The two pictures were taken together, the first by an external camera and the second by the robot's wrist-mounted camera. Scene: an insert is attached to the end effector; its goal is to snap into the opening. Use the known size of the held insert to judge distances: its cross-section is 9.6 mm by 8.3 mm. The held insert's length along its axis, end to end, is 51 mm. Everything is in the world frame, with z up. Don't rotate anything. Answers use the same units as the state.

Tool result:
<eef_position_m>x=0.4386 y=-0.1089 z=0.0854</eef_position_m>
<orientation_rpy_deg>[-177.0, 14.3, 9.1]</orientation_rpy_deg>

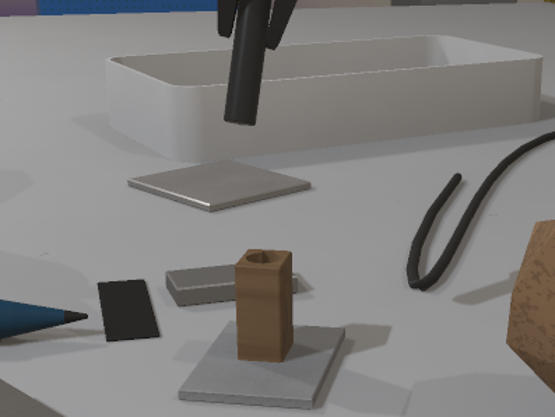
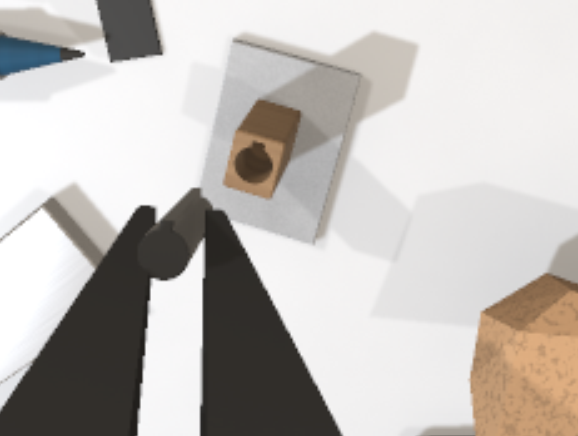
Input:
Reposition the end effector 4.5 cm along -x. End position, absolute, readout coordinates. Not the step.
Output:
x=0.3936 y=-0.1089 z=0.0854
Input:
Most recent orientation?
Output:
[-177.0, 14.3, 9.1]
